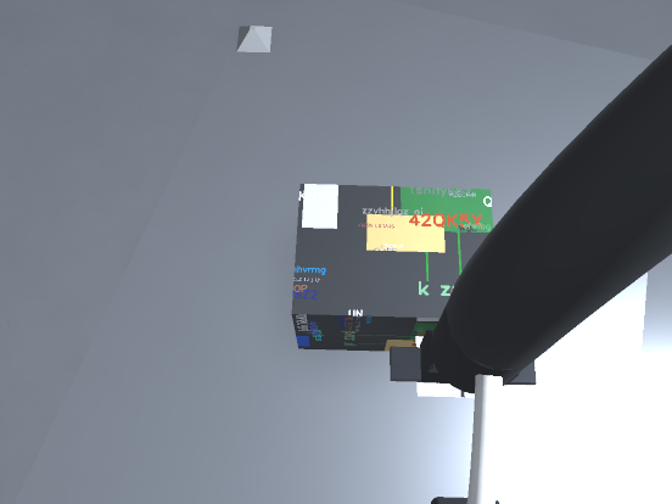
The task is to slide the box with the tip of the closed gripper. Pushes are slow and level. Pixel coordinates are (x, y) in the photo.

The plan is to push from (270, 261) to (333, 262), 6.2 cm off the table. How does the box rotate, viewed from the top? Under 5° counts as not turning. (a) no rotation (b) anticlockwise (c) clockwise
a
